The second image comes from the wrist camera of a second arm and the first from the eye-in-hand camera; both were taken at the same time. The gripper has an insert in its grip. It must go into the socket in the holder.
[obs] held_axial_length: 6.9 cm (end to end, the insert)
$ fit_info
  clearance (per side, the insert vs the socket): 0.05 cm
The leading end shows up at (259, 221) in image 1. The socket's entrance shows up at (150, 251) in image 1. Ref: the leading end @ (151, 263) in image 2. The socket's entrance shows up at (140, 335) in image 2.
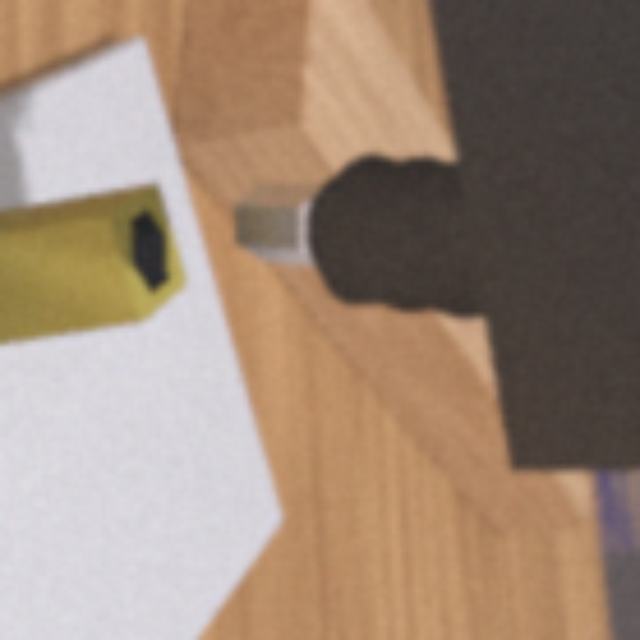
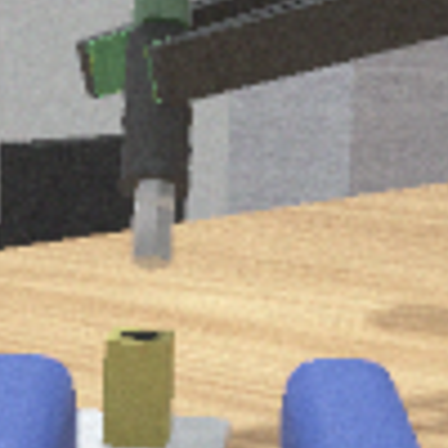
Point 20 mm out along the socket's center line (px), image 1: (365, 214)
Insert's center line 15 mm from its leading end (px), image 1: (382, 231)
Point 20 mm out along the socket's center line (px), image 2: (144, 207)
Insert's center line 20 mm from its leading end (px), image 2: (156, 147)
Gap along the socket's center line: 11 mm
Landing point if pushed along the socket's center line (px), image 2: (149, 334)
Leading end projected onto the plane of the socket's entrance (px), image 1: (140, 241)
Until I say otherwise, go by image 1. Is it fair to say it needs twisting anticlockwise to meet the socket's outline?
No
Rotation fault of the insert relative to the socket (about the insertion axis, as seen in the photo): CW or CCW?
CCW
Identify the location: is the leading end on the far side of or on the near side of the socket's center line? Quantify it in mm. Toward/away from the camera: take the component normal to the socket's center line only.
1 mm to the near side
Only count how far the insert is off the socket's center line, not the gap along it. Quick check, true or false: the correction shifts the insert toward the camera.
False
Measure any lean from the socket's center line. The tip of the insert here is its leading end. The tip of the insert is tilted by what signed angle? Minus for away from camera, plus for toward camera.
-29°
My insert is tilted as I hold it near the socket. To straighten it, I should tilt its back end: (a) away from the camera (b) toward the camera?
a
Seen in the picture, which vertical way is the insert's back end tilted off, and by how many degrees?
Down, 9°
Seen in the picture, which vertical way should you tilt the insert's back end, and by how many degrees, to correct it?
Up, 9°
